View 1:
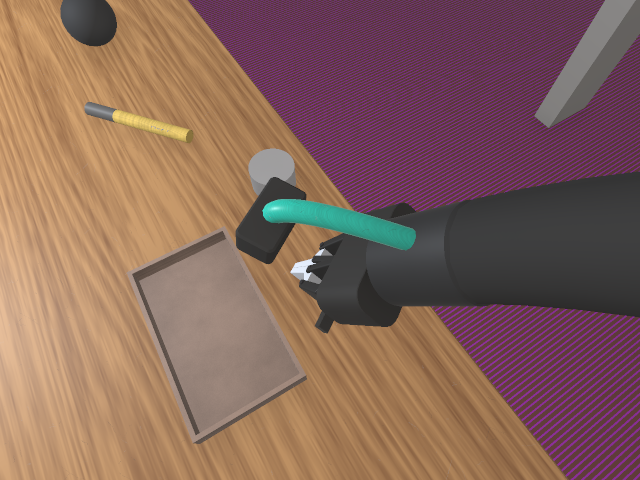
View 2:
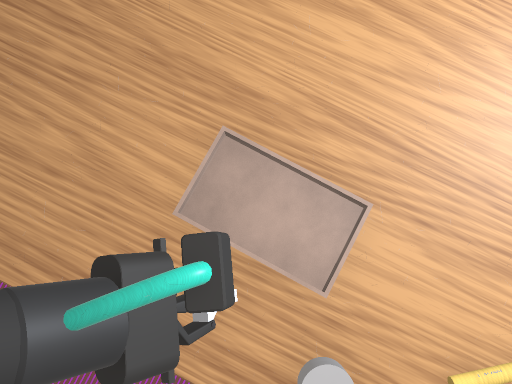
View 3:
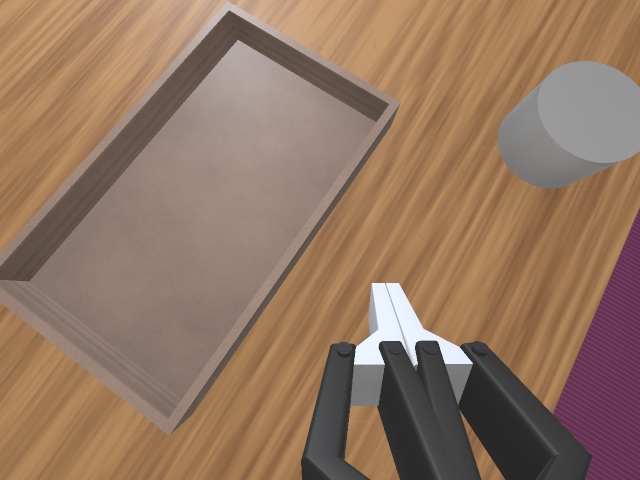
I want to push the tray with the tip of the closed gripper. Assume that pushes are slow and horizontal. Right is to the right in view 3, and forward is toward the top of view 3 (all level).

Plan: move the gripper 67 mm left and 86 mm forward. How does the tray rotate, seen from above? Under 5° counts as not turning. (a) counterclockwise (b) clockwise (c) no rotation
a

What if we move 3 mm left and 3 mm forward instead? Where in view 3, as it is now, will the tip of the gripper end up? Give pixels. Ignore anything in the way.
(376, 295)
